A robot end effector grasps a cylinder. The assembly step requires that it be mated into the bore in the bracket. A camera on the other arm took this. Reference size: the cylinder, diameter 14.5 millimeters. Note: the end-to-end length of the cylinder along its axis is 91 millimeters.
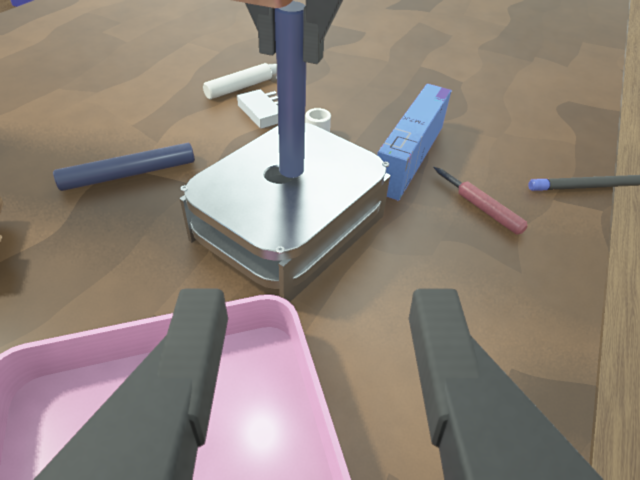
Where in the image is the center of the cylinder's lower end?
(291, 171)
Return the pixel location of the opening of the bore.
(279, 173)
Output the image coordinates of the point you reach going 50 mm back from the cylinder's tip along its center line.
(291, 90)
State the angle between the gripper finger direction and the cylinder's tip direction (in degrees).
0 deg
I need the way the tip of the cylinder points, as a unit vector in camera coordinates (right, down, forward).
[-0.04, 0.71, 0.71]
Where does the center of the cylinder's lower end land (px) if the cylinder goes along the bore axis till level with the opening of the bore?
(291, 175)
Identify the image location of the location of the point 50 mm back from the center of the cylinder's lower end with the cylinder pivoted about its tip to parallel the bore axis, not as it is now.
(291, 90)
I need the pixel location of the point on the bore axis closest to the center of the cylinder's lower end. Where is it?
(278, 169)
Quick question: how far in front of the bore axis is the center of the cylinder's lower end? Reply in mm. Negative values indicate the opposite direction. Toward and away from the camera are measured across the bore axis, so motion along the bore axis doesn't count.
1
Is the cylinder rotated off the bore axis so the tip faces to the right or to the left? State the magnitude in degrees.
0 deg
